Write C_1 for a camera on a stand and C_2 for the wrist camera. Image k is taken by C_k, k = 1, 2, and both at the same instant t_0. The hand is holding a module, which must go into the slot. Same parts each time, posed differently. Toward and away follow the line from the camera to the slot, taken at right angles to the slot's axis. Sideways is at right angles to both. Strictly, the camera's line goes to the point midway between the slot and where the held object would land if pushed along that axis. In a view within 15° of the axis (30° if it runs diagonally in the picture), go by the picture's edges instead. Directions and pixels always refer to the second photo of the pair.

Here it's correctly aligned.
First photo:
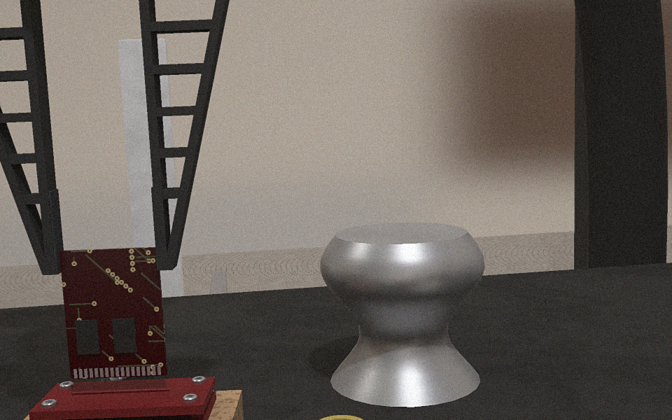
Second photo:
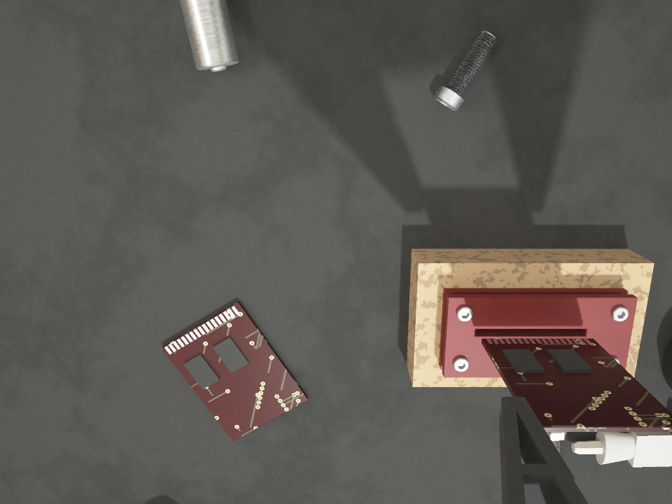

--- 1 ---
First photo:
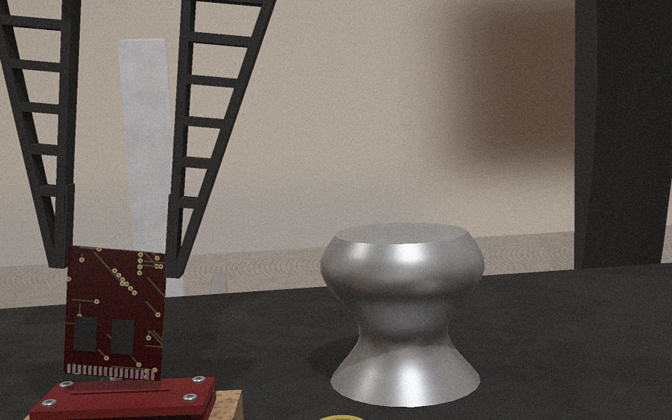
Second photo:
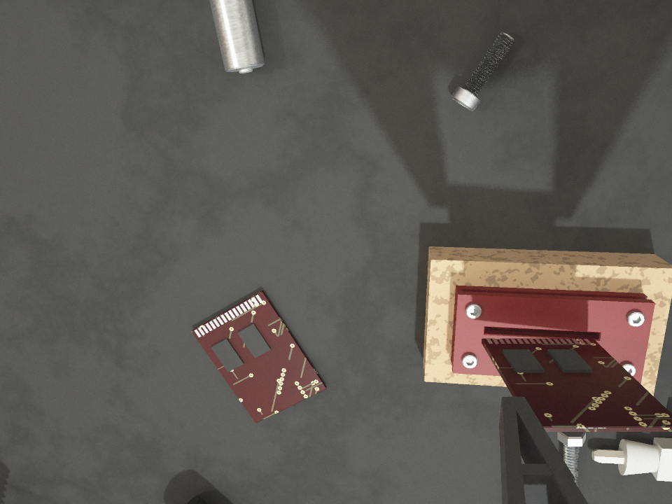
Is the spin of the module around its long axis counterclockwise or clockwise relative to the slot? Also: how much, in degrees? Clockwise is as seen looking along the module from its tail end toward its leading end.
0.0°

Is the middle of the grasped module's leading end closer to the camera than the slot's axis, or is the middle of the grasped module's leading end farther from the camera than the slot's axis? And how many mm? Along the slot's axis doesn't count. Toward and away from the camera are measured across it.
1 mm closer

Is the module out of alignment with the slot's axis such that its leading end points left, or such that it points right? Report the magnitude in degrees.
6.1° left

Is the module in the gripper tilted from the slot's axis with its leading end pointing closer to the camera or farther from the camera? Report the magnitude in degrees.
4.0° closer

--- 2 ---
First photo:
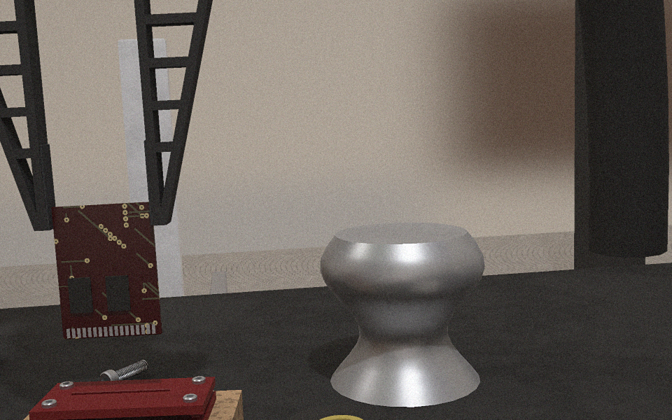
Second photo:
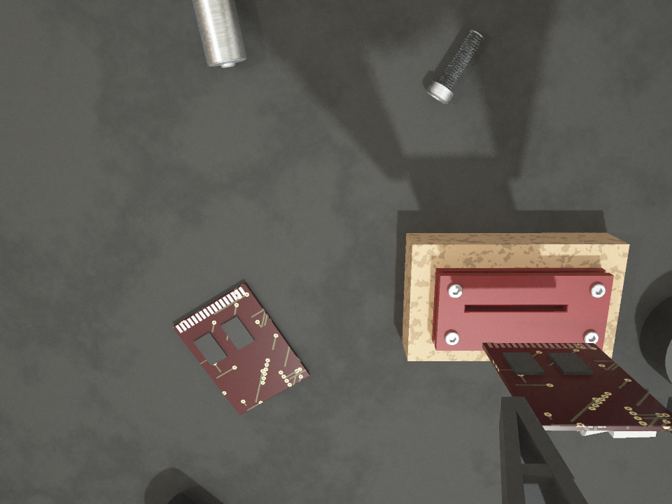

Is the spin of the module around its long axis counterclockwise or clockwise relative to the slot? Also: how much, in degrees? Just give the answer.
0.0°

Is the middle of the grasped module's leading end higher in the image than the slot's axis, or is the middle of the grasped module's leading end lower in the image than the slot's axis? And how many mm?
4 mm lower

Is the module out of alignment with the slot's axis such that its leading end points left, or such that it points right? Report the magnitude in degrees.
0.8° right

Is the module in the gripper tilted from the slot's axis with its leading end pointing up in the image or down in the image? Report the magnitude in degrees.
2.0° down

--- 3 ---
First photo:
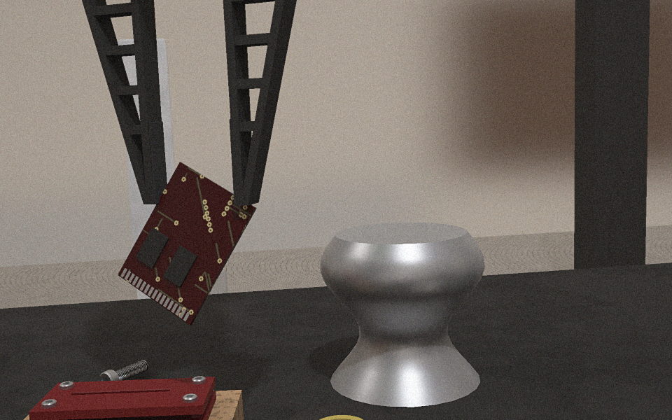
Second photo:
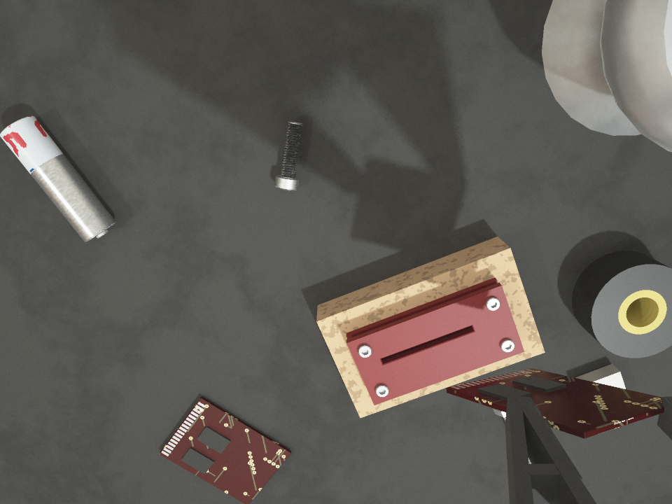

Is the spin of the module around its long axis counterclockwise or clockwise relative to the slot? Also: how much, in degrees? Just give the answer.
22.3° clockwise

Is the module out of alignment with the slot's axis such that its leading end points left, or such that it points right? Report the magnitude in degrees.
31.8° left

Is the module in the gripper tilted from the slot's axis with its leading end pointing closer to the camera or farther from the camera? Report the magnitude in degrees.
2.9° farther

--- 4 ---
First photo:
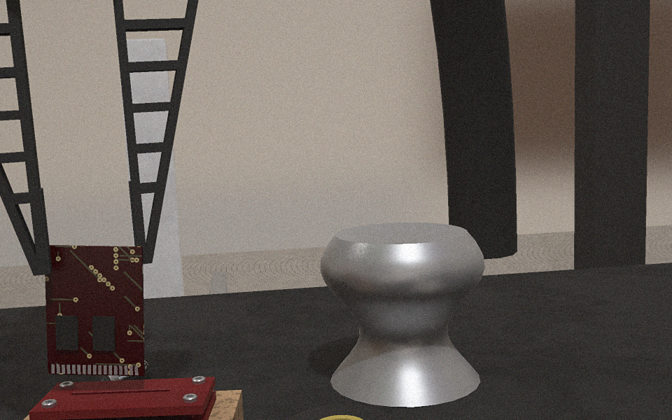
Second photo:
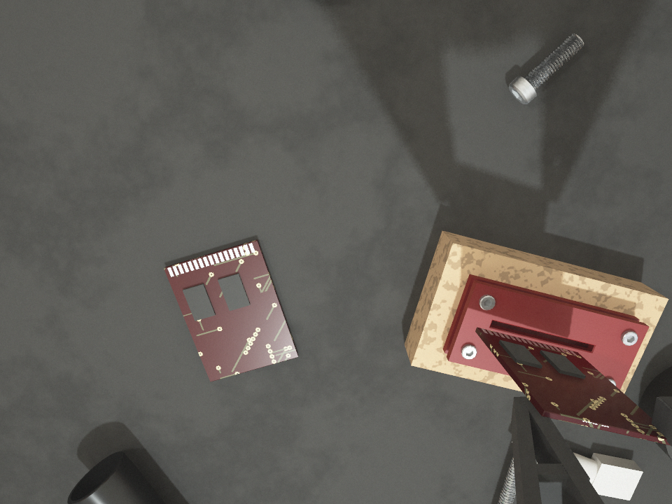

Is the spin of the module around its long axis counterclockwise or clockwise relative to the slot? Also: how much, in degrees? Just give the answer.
1.3° clockwise

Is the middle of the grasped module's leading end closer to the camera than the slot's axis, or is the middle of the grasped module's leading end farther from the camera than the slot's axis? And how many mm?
7 mm closer

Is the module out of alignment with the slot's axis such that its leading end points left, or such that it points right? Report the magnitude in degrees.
2.7° left
